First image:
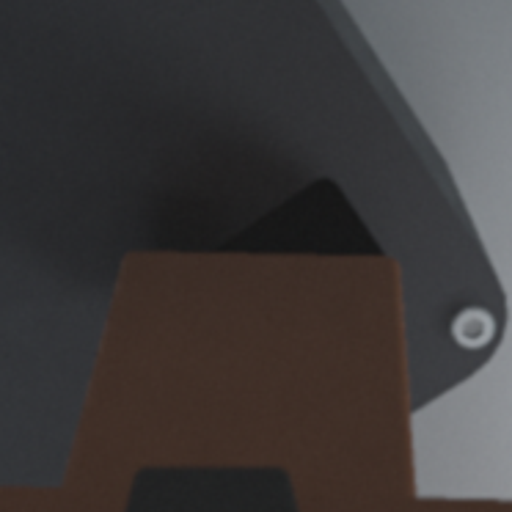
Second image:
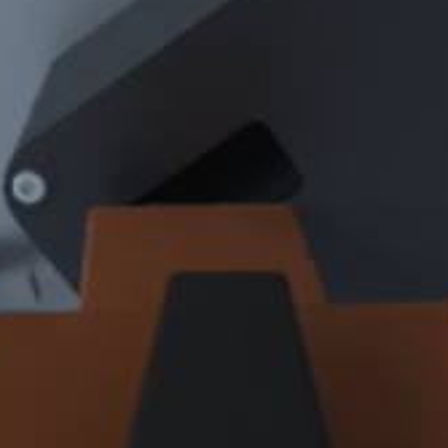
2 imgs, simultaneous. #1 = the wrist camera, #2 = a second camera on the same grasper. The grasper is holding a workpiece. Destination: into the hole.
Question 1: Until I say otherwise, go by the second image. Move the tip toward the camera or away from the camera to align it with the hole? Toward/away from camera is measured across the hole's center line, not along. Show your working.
The second image: tip at (191, 242), hole at (200, 206)
The first image: tip at (260, 303), hole at (248, 295)
Let g be the gap along the axis, d the offset away from the second image's camera, and s the offset to the right in the second image
s ≈ -1.1 mm
In the second image it looks 5.3 mm out along the axis: 0.36 g + 0.93 d + 0.01 s = 5.3
In the first image it looks 0.9 mm out along the axis: 0.31 g - 0.94 d - 0.12 s = 0.9
Solving: g = 9.1 mm, d = 2.2 mm
Answer: toward

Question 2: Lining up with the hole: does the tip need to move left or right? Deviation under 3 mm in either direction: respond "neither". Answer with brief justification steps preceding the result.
Tip at (191, 242), hole at (200, 206)
Gap along the axis ≈ 9.1 mm
Pushed straight in, it lands at (193, 219)
Its miss has a component of 6.9 px left
Scale that way ≈ 6.51 px/mm
Offset = 6.9 / 6.51 = 1.1 mm
Answer: neither

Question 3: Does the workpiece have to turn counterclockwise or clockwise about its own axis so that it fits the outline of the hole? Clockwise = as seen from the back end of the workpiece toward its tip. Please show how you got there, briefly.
Across its tip, its midline runs from (98, 244) to (284, 240)
Matched to the hole, that would run from (117, 294) to (268, 189)
So it's rolled about 35° clockwise
Answer: counterclockwise

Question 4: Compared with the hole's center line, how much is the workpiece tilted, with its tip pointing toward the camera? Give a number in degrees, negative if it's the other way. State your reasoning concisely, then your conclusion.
If it were straight, the workpiece would be seen about 23° from end-on
It's seen about 18° from end-on
Its back end leans 23 - 18 = 5° toward the camera, so its tip points away from the camera
Answer: -5
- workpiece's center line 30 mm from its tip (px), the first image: (249, 424)
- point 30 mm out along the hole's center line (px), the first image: (253, 390)
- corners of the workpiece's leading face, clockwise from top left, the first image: (134, 258), (388, 263), (384, 347), (136, 341)
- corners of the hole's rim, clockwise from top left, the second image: (93, 228), (259, 115), (309, 185), (145, 292)
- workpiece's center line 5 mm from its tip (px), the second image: (193, 253)
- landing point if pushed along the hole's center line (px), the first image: (258, 277)

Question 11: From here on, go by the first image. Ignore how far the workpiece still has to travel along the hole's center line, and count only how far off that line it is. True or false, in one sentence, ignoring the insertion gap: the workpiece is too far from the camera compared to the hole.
False, it is not too far from the camera.

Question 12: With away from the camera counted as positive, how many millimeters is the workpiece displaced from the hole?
-2.1 mm
